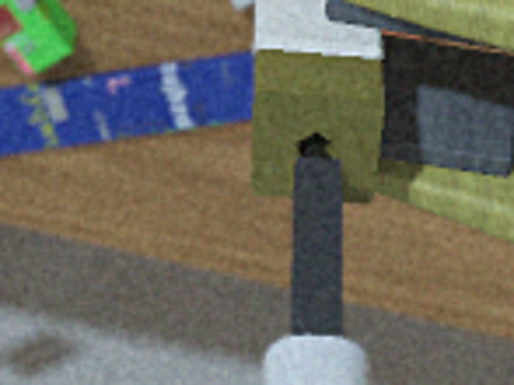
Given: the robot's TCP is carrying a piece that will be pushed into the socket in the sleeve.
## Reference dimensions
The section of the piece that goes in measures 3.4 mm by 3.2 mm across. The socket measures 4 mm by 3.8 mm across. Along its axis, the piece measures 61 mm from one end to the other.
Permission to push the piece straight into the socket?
Yes. It's lined up and straight, so guide it straight in.
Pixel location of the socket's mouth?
(315, 149)
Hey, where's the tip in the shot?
(316, 149)
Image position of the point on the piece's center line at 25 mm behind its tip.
(316, 353)
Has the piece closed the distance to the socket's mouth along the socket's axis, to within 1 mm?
yes
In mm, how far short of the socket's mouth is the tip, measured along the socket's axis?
0 mm
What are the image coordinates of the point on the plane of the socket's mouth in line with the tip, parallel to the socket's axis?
(316, 148)
